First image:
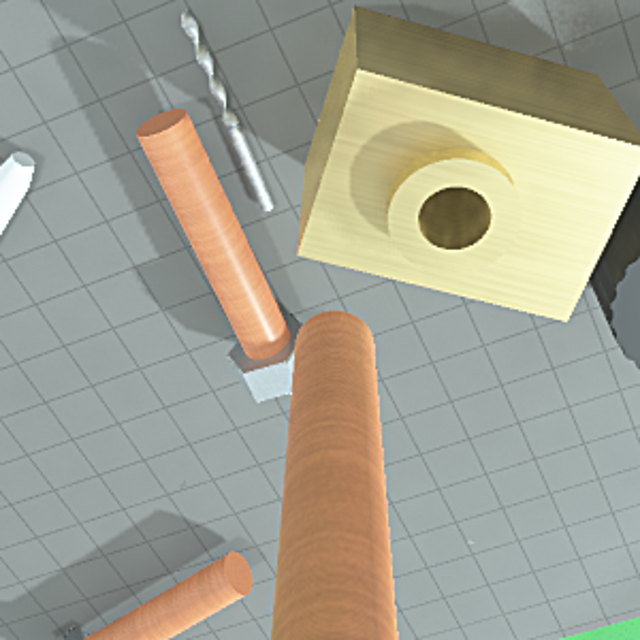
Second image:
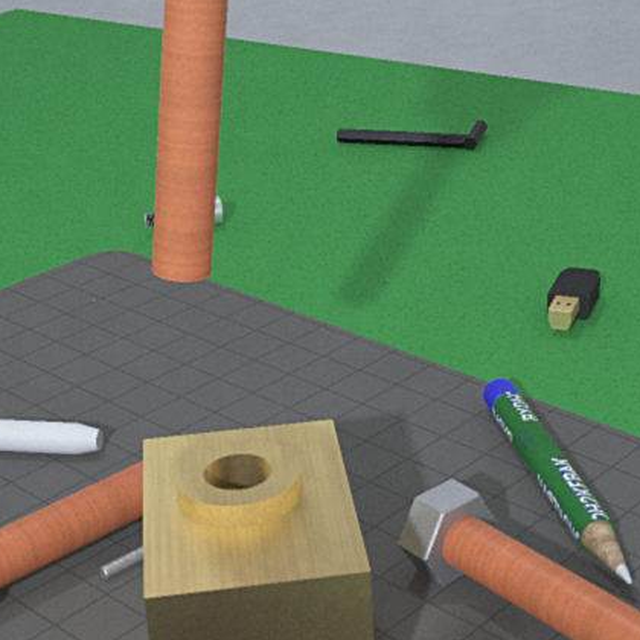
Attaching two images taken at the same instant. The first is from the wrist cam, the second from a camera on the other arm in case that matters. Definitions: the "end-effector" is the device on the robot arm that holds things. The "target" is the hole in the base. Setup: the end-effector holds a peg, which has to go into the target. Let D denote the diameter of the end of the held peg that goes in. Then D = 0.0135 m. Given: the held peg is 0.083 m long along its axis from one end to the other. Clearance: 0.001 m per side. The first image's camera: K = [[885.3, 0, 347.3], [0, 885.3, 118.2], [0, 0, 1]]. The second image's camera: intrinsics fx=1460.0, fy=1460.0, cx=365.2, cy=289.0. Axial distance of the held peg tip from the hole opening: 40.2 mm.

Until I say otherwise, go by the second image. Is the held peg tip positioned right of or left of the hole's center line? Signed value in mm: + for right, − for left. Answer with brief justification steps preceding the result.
Tip at (181, 270), hole at (238, 471)
Gap along the axis ≈ 40.2 mm
Pushed straight in, it lands at (197, 424)
Its miss has a component of 35.9 px left
Scale that way ≈ 4.32 px/mm
Offset = 35.9 / 4.32 = 8.3 mm
=> -8.3
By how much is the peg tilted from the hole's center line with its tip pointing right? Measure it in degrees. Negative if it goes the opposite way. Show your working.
Tip at (181, 270)
50 mm back along its center line: (193, 55)
If it were straight, that would be at (160, 57)
The difference has a component of 33.3 px right
At about 4.67 px/mm, that's 33.3 / 4.67 = 7.1 mm
Its back end leans asin(7.1 / 50) = 8° that way, so its tip points left
=> -8
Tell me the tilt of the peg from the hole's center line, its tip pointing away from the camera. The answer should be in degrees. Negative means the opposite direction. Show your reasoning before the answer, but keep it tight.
If it were straight, the peg would be seen about 67° from end-on
It's seen about 69° from end-on
Its back end leans 69 - 67 = 2° farther from the camera, so its tip points closer to the camera
=> -2
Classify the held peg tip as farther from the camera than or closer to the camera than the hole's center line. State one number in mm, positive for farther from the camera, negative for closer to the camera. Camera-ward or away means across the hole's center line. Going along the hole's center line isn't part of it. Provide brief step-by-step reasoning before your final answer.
The second image: tip at (181, 270), hole at (238, 471)
The first image: tip at (334, 345), hole at (454, 218)
Let g be the gap along the axis, d the offset away from the second image's camera, and s the offset to the right in the second image
s ≈ -8.3 mm
In the second image it looks 46.7 mm out along the axis: 0.86 g + 0.52 d + 0.01 s = 46.7
In the first image it looks -24.8 mm across the axis (right is positive): -0.86 d + 0.51 s = -24.8
Solving: g = 39.9 mm, d = 23.9 mm
=> 23.9
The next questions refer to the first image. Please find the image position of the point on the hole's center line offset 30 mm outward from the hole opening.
(473, 304)
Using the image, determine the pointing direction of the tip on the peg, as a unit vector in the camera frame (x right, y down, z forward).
[-0.01, -0.28, 0.96]
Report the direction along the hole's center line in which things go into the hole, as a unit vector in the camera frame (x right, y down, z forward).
[-0.01, -0.41, 0.91]
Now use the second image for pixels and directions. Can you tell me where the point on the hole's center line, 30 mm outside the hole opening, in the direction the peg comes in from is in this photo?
(227, 353)
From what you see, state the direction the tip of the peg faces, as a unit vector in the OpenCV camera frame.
[-0.10, 0.93, 0.36]
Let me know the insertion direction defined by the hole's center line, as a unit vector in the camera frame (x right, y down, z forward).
[0.04, 0.91, 0.41]
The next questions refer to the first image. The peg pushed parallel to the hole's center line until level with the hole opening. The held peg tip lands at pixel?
(335, 223)
